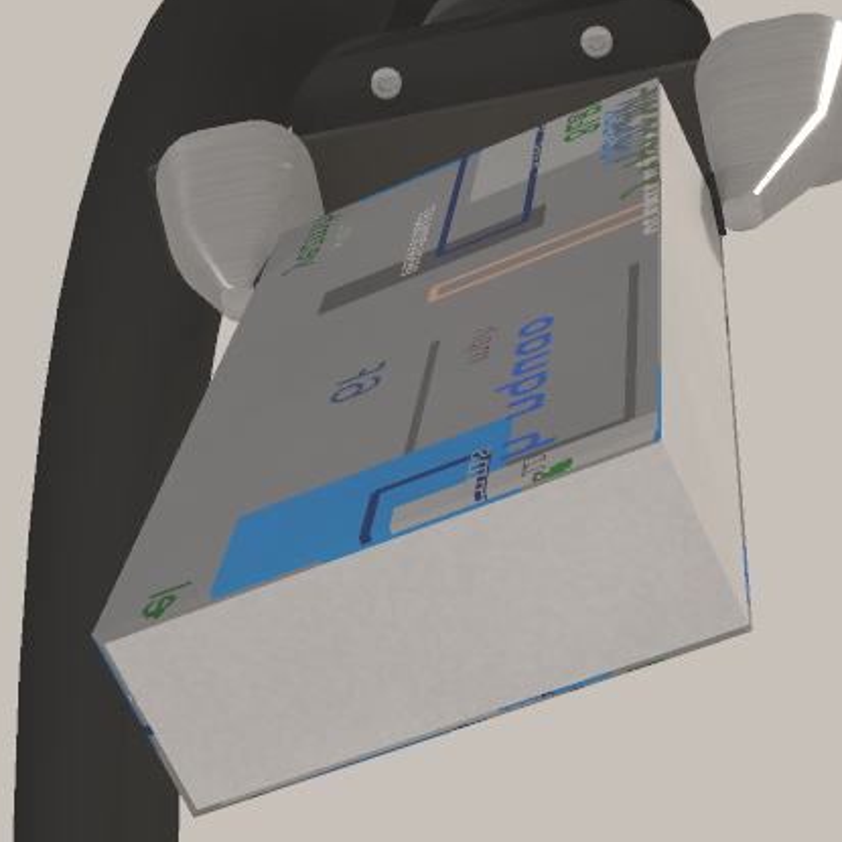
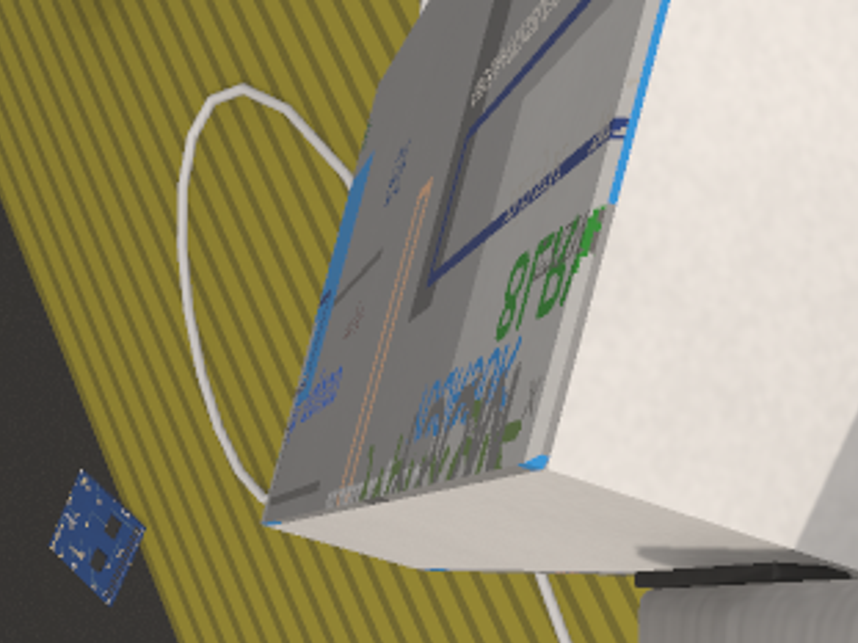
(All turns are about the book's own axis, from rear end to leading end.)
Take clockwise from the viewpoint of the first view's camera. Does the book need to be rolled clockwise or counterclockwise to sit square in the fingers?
clockwise

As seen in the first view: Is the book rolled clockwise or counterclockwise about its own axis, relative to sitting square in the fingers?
counterclockwise

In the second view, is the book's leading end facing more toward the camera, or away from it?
away
